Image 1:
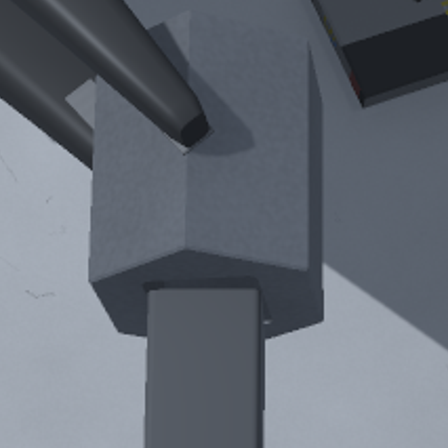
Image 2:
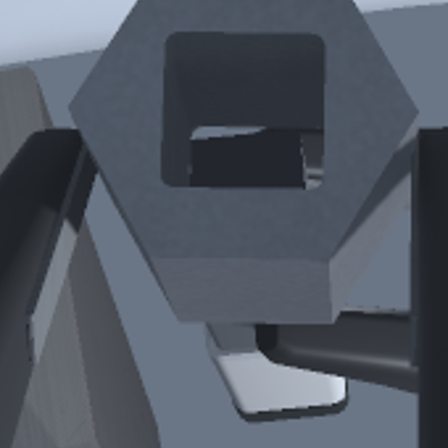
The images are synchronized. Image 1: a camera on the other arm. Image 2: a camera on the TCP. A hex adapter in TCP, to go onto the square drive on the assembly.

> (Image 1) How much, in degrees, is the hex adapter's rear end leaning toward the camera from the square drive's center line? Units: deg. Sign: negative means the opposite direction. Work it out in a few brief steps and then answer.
Leading end at x=208, y=303
20 mm back along its center line: x=211, y=147
If it were straight, that would be at x=211, y=149
The difference has a component of 1.6 px toward the camera
At about 4.43 px/mm, that's 1.6 / 4.43 = 0.4 mm
Its rear end leans asin(0.4 / 20) = 1° that way, so its leading end points away from the camera
Answer: 1
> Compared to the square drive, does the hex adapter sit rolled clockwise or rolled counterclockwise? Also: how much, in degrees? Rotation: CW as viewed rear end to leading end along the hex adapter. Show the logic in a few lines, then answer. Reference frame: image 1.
Across its leading end, its midline runs from x=103, y=309 to x=316, y=297
Matched to the square drive, that would run from x=100, y=304 to x=316, y=302
So it's rolled about 6° clockwise
Answer: clockwise, 6°
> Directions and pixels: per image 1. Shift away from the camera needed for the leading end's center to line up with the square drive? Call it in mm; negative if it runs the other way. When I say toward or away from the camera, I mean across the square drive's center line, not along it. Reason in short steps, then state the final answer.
Image 1: leading end at x=208, y=303, square drive at x=208, y=314
Image 2: leading end at x=259, y=194, square drive at x=239, y=199
Let g be the gap along the axis, d the offset away from image 1's camera, and s the offset to the right in image 1
s ≈ 0.0 mm
In image 1 it looks 1.2 mm out along the axis: 0.9 g - 0.43 d = 1.2
In image 2 it looks 2.0 mm across the axis (right is positive): -0.99 d + 0.12 s = 2.0
Solving: g = 0.4 mm, d = -2.0 mm
Answer: 2.0
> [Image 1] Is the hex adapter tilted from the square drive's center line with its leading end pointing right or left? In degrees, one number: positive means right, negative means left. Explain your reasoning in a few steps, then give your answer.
Leading end at x=208, y=303
20 mm back along its center line: x=211, y=147
If it were straight, that would be at x=211, y=149
The difference has a component of 0.2 px left
At about 8.51 px/mm, that's 0.2 / 8.51 = 0.0 mm
Its rear end leans asin(0.0 / 20) = 0° that way
Answer: 0
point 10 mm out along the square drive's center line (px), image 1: x=209, y=236
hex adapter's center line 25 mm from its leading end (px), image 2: x=246, y=123
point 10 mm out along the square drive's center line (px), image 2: x=231, y=174
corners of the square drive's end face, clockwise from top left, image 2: x=166, y=141, x=299, y=128, x=312, y=258, x=177, y=272
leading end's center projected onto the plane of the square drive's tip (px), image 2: x=259, y=195
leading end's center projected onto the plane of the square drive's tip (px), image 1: x=208, y=306
